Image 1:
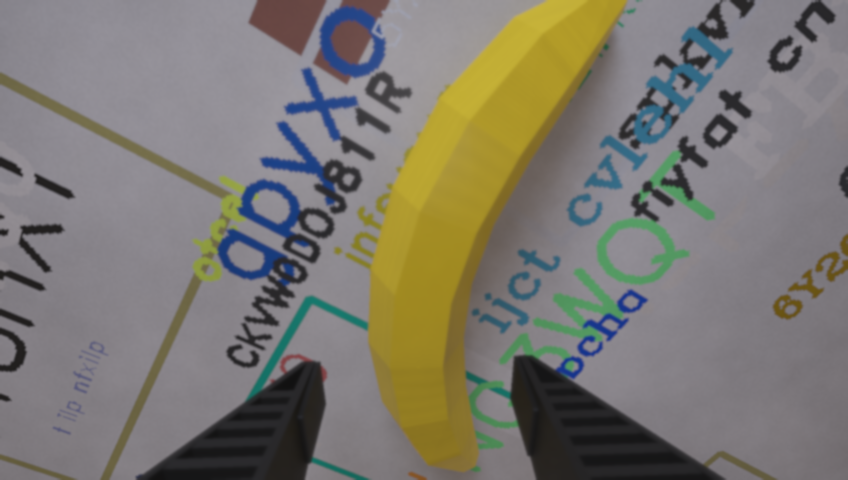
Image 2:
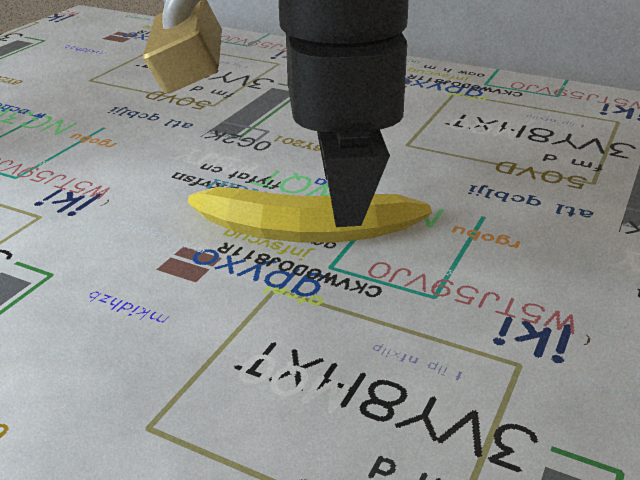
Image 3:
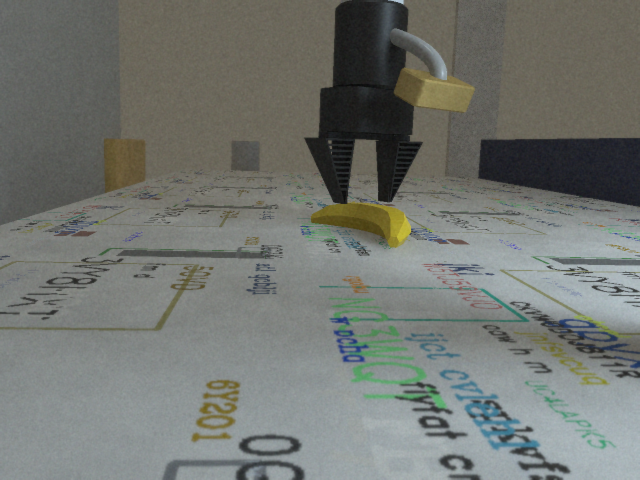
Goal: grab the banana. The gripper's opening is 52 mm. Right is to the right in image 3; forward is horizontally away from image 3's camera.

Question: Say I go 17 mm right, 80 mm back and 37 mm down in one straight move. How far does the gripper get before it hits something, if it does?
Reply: About 34 mm
